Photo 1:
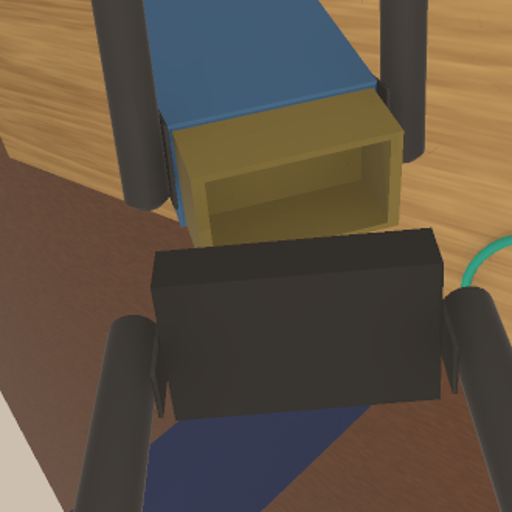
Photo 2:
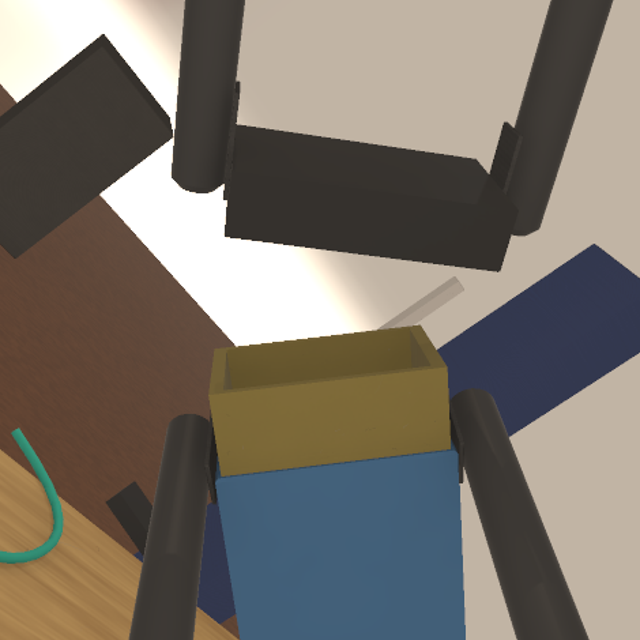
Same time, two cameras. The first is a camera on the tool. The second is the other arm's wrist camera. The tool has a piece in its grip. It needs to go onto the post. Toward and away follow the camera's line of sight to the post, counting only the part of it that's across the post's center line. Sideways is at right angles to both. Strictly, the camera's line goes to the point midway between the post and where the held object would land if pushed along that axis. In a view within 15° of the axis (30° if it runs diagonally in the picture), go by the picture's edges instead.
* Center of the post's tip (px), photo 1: [301, 203]
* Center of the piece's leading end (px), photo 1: [298, 307]
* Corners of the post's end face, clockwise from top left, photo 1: [190, 179], [403, 130], [398, 225], [204, 273]
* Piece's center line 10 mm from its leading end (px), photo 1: [301, 338]
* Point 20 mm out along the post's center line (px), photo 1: [332, 263]
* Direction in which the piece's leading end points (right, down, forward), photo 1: [-0.02, -0.55, 0.83]
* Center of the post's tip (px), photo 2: [322, 357]
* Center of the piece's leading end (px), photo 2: [355, 224]
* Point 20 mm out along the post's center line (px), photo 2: [313, 264]
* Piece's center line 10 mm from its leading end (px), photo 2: [364, 176]
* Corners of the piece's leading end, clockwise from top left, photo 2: [228, 181], [461, 213], [499, 272], [223, 237]
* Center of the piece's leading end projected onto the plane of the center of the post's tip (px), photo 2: [365, 347]
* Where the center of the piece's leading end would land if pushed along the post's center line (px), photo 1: [261, 224]
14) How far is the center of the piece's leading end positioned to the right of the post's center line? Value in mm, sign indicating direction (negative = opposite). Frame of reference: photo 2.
+9.1
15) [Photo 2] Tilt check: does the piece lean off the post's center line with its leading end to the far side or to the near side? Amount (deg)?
9° to the far side
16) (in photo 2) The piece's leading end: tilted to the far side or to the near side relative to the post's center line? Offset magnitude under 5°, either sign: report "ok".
Far side
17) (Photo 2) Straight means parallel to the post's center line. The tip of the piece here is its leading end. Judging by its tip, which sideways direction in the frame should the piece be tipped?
Right
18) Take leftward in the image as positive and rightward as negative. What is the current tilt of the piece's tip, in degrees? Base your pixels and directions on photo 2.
15°
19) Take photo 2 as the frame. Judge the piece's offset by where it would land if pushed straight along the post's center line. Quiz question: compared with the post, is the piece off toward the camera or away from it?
Away from it
